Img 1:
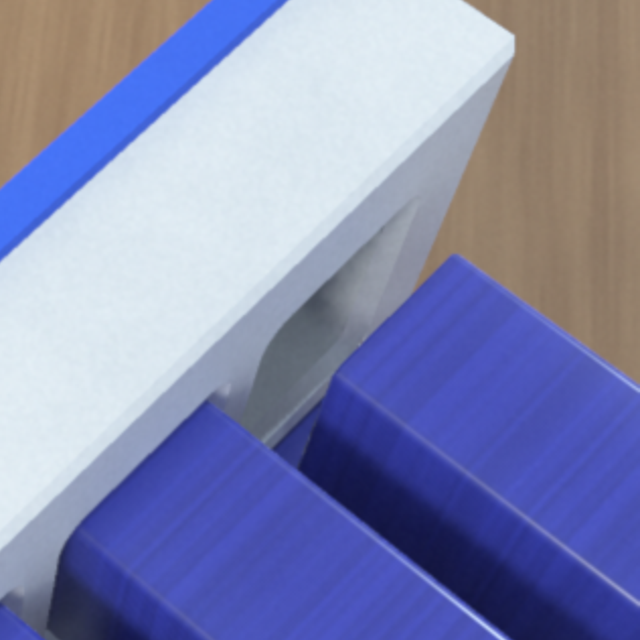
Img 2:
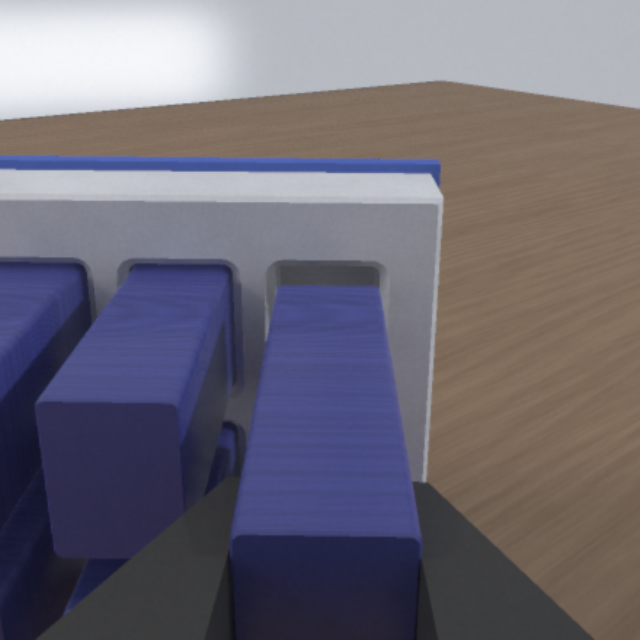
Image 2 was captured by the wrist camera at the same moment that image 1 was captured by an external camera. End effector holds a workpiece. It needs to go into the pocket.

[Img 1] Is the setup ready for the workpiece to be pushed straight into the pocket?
Yes. It's lined up and straight, so slide it straight in.
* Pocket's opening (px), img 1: [318, 342]
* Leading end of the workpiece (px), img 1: [367, 377]
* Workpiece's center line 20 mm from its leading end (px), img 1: [514, 489]
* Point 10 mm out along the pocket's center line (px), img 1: [389, 397]
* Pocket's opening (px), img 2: [326, 333]
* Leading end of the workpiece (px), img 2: [327, 348]
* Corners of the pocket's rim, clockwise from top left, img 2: [273, 268], [380, 269], [376, 394], [275, 393]
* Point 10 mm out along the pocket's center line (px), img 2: [326, 356]
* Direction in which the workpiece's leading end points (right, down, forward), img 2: [0.02, -0.29, 0.96]
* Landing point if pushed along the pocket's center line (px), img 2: [327, 333]
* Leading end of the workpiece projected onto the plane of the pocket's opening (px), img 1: [319, 341]
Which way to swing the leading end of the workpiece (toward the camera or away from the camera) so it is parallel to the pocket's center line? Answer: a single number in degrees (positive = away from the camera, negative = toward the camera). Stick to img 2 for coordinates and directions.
0
